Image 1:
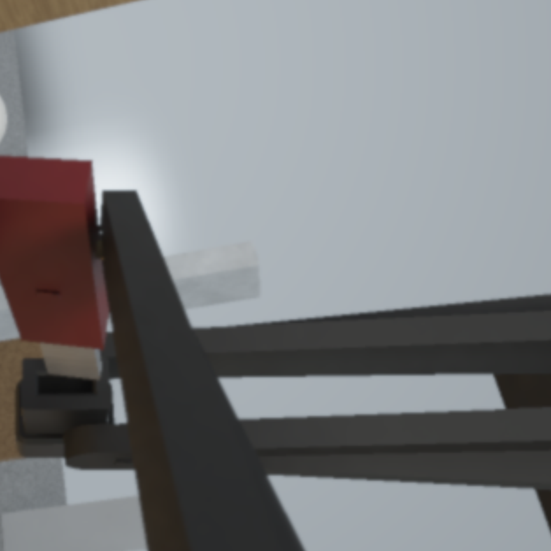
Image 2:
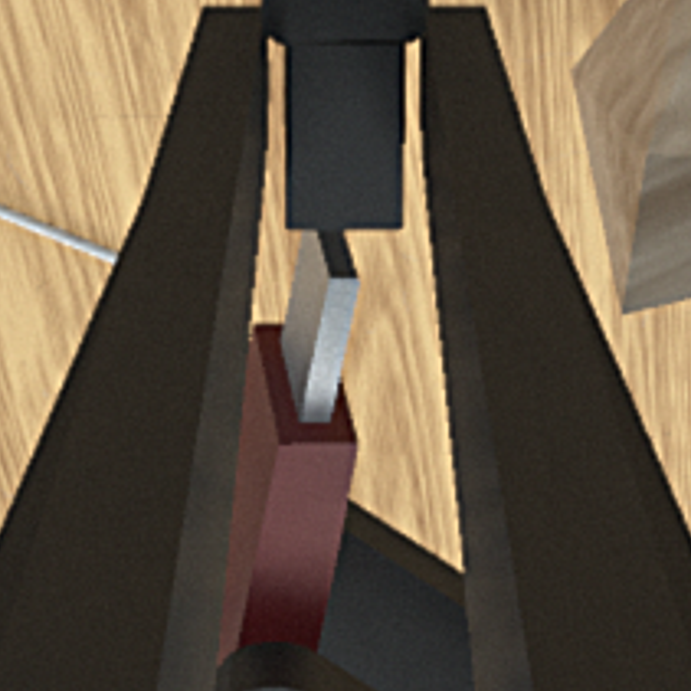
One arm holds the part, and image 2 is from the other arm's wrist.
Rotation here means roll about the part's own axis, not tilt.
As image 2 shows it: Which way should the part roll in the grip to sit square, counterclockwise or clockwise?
clockwise

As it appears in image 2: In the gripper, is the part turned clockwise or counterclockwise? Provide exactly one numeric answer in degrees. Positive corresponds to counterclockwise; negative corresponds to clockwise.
12

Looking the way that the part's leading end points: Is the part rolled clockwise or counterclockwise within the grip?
clockwise

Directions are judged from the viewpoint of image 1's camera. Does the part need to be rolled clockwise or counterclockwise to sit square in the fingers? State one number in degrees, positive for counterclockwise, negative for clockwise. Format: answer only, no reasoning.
12
